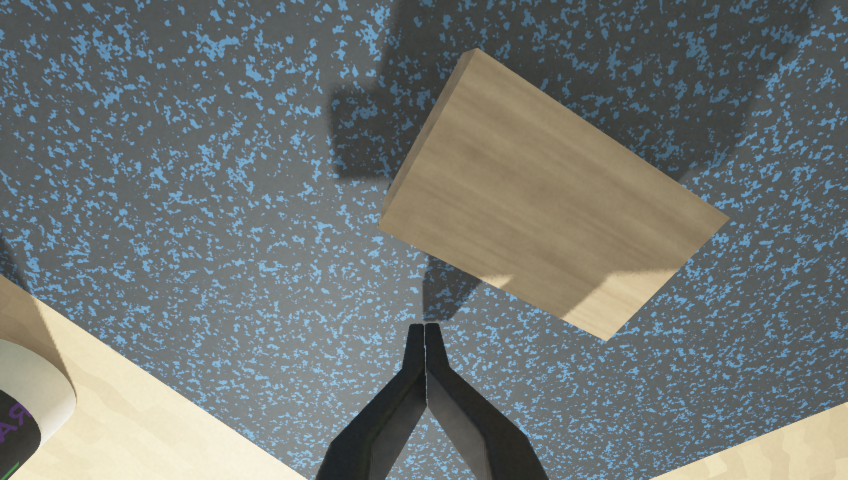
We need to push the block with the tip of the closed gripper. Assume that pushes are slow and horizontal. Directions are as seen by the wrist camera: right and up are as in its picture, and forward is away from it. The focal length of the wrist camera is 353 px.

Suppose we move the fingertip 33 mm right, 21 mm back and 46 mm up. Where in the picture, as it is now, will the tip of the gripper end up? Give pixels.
(541, 202)

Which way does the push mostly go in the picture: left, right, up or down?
up

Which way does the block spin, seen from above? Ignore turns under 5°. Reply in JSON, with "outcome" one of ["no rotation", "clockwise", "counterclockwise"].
{"outcome": "no rotation"}

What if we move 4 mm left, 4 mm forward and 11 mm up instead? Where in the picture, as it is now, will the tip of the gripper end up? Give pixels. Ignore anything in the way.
(413, 309)
